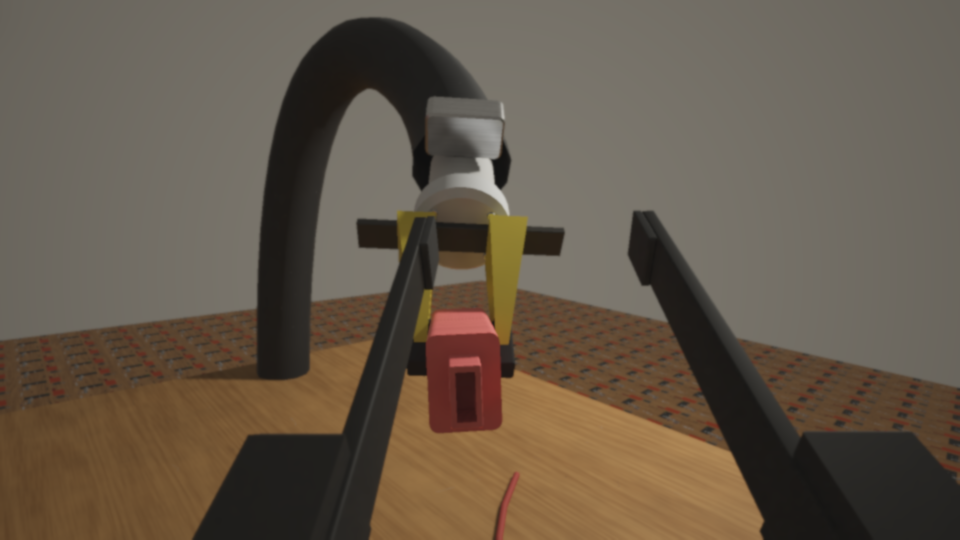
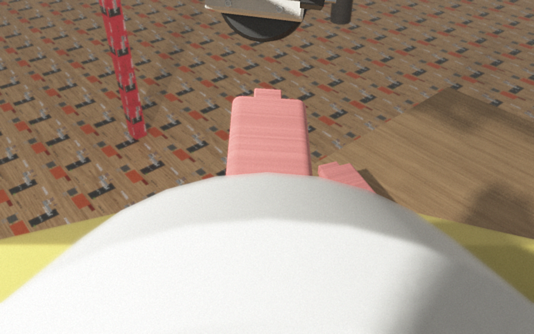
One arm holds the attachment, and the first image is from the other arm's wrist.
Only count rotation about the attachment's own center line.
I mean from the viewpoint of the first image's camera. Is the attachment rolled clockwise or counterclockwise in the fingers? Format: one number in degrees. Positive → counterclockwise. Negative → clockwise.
5
